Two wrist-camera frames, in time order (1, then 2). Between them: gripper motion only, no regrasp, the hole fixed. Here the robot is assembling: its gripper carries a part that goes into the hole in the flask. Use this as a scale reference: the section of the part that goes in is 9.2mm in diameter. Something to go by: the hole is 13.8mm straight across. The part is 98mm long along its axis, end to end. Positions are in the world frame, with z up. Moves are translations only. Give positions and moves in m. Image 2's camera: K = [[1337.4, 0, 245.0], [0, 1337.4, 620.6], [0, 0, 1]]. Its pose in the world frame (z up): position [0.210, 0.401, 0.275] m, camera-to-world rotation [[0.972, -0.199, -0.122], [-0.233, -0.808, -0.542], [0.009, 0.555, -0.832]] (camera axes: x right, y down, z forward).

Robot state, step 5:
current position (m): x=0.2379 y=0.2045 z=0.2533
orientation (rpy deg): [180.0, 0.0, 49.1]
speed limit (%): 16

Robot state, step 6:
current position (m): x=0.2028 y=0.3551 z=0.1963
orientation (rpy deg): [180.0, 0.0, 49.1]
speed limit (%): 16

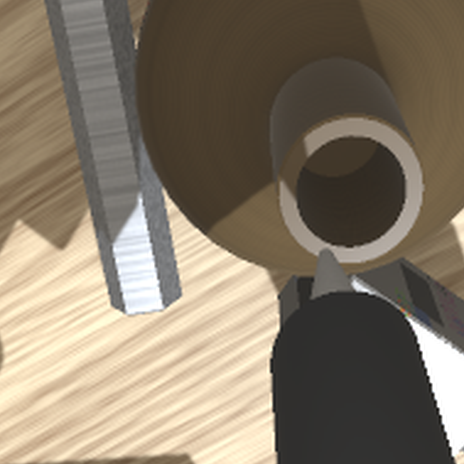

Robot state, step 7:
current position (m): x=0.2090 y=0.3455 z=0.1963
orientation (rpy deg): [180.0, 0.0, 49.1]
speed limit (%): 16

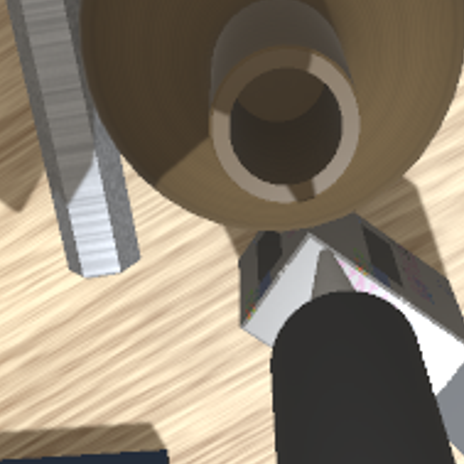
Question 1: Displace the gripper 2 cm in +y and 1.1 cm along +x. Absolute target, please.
x=0.2200 y=0.3655 z=0.1963
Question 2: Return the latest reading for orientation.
[180.0, 0.0, 49.1]
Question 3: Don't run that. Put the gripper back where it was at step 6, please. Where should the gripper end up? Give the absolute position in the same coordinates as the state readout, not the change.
x=0.2028 y=0.3551 z=0.1963
